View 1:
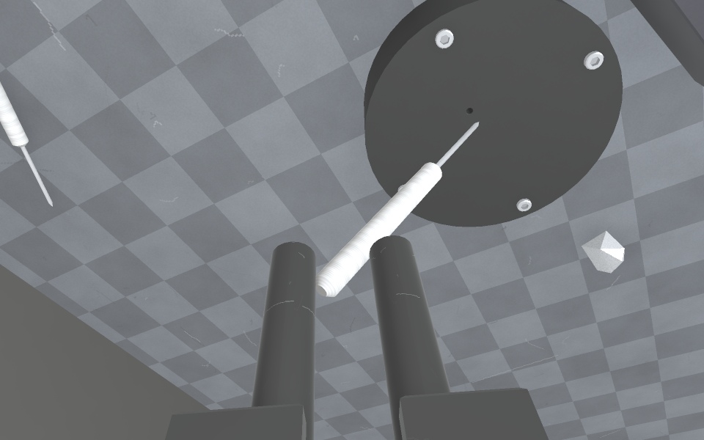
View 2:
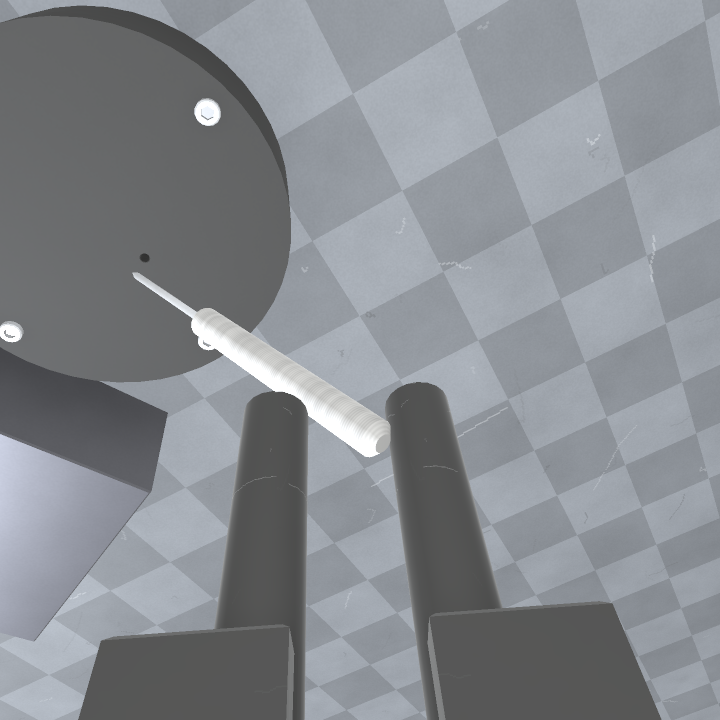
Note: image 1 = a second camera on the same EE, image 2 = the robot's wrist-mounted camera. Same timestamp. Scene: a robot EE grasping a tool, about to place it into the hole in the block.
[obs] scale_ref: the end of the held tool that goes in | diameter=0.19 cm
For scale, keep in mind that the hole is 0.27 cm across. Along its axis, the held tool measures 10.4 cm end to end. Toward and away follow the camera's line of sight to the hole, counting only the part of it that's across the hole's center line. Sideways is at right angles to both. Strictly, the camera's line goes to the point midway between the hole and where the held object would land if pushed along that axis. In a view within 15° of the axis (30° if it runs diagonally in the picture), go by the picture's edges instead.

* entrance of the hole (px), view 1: (469, 111)
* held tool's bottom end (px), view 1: (478, 122)
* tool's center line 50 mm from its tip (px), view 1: (420, 184)
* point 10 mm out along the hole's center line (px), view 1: (474, 122)
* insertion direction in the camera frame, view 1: [0.01, -0.63, 0.78]
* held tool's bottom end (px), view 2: (132, 273)
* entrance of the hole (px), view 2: (144, 258)
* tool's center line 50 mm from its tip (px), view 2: (224, 335)
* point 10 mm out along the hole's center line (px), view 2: (139, 272)
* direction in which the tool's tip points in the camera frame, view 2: [-0.66, -0.38, 0.65]
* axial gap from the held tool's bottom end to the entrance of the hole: 10.0 mm
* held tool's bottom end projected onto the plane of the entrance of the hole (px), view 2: (138, 258)
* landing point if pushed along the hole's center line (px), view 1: (473, 111)
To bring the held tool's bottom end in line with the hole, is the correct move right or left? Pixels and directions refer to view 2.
right
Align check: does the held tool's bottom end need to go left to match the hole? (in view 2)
no
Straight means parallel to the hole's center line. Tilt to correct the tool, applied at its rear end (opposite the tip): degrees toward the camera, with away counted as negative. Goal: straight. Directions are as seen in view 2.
-21°
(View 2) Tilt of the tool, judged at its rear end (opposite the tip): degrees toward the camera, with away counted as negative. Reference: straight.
21°
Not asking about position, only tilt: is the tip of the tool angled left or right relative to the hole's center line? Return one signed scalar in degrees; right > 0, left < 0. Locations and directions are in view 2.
-28
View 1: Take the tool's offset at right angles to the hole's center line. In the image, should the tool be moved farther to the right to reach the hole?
No
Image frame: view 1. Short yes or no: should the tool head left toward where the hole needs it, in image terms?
Yes
